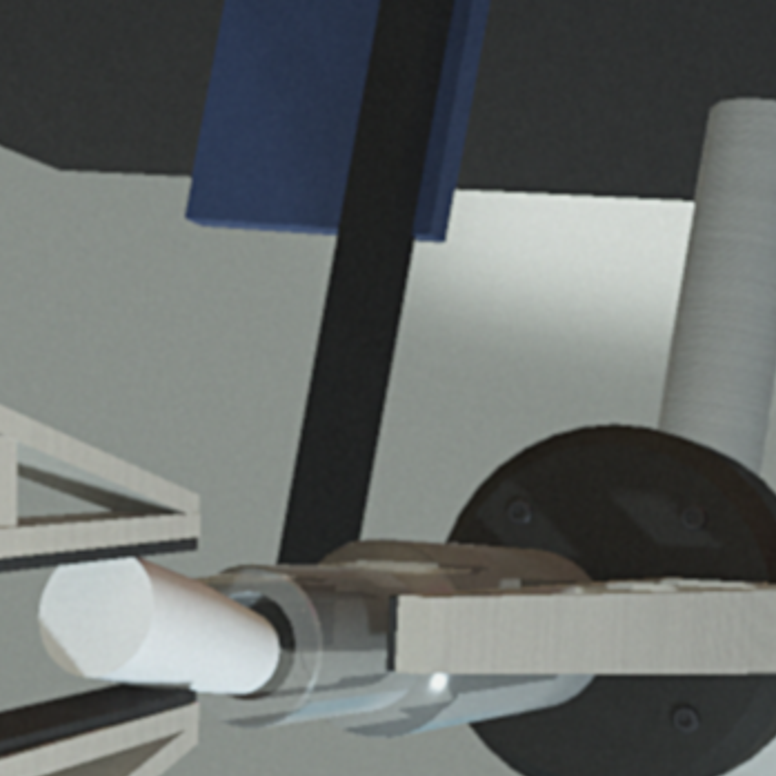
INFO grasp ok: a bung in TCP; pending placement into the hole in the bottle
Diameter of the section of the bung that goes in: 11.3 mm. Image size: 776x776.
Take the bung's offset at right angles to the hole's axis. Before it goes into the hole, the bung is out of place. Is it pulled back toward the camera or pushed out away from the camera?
Pulled back
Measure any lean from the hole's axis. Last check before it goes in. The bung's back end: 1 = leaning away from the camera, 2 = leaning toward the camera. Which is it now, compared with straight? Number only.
2
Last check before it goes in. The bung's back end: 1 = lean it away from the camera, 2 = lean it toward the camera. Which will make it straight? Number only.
1
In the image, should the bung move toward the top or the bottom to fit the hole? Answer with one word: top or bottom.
top
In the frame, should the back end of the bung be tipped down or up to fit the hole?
down
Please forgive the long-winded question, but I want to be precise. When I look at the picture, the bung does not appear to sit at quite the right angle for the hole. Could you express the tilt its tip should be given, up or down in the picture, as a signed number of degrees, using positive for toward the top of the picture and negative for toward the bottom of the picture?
+8.9°
